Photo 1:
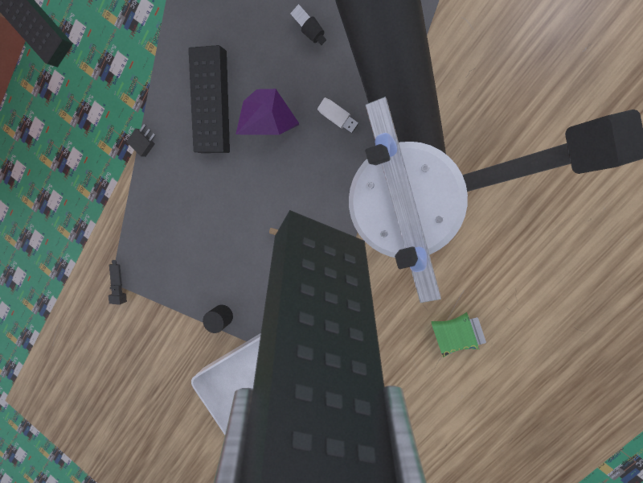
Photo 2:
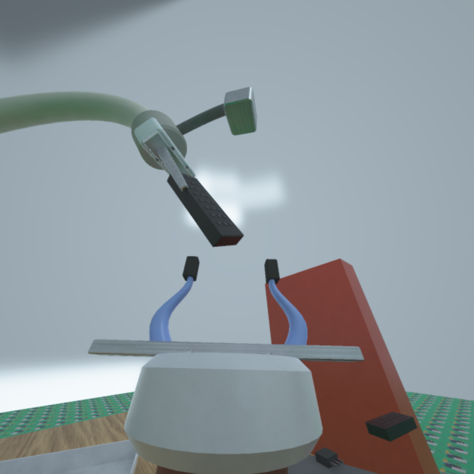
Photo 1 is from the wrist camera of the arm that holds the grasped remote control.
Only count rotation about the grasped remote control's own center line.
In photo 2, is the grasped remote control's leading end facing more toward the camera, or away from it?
toward

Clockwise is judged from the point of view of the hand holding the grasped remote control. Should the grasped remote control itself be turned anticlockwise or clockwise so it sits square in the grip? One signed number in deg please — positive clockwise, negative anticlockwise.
-28

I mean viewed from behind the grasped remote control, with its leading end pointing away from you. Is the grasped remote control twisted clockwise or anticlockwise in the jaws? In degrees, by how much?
clockwise, 28 deg

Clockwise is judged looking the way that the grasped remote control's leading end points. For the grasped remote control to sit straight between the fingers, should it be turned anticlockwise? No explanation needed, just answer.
yes
